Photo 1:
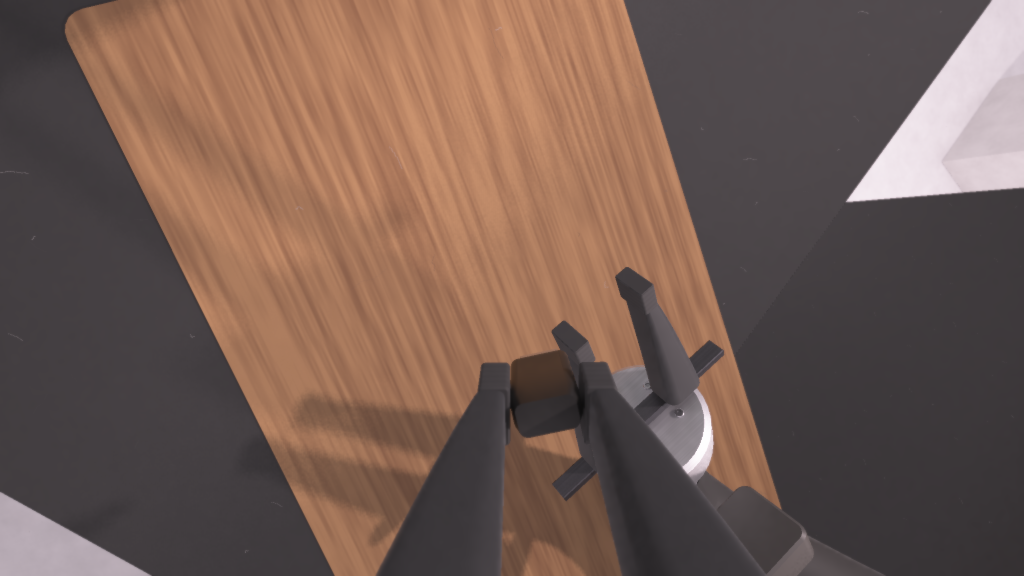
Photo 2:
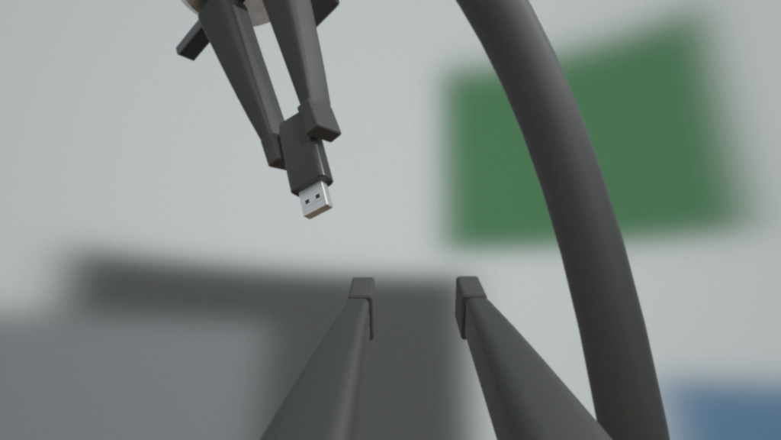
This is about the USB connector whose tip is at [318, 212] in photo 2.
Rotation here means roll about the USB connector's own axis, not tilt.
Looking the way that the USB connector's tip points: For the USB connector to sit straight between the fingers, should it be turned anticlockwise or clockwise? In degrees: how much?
Clockwise, 12°
